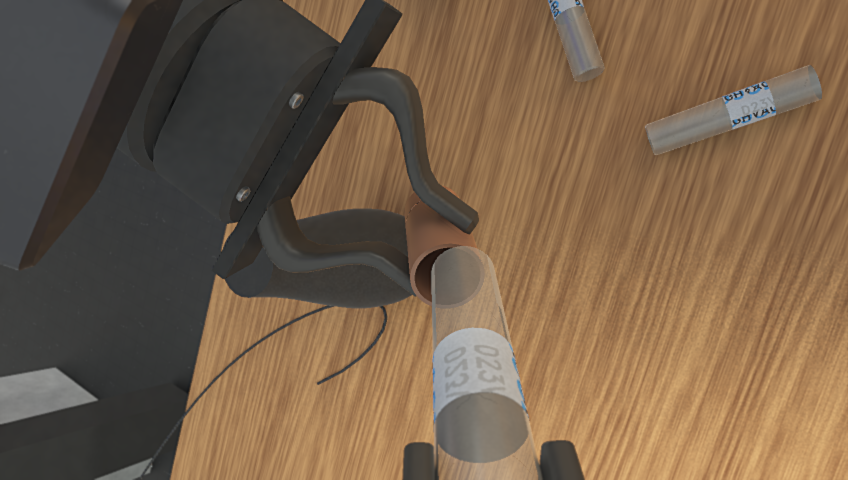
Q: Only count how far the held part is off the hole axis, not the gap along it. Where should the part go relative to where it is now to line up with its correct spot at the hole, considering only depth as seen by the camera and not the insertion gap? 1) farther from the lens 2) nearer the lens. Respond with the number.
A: 1
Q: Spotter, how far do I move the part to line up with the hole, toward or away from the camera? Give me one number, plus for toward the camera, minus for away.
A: -2.7 mm
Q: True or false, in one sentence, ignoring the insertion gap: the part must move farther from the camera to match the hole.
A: True, it must move farther from the camera.
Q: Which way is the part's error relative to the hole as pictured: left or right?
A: Right
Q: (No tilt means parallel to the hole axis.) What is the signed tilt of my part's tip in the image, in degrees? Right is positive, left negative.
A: 4.1°
